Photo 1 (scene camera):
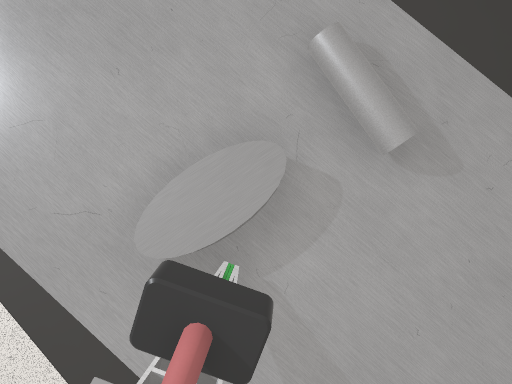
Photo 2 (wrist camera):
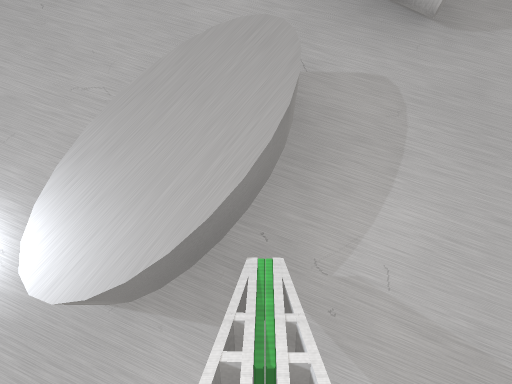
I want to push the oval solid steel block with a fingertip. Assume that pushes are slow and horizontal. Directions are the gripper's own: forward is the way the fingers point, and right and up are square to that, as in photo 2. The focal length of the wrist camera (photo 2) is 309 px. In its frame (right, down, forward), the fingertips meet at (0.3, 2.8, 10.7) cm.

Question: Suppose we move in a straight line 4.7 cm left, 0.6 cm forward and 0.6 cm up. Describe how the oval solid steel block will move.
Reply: It slides, and turns clockwise by about 20° (seen from above).
